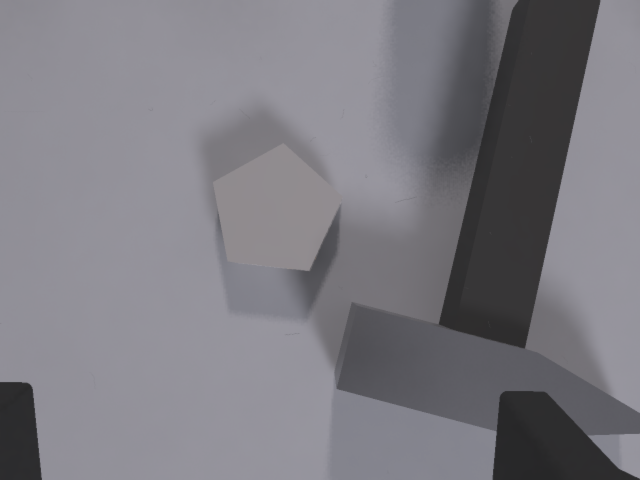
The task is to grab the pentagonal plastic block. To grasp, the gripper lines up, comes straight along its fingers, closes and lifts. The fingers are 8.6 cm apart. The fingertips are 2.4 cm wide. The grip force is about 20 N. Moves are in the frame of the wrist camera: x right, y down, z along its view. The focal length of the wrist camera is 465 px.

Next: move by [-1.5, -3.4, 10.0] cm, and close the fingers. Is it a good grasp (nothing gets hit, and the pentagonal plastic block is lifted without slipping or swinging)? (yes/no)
no

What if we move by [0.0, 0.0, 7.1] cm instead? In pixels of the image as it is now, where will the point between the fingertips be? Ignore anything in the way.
[290, 356]

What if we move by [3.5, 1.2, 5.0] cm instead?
[403, 413]

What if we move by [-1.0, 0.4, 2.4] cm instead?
[236, 423]

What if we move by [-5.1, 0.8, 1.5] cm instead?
[45, 457]

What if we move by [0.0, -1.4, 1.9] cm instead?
[275, 354]

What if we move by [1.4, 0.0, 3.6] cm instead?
[336, 389]

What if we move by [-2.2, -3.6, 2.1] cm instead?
[183, 255]

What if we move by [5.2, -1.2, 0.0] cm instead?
[540, 387]
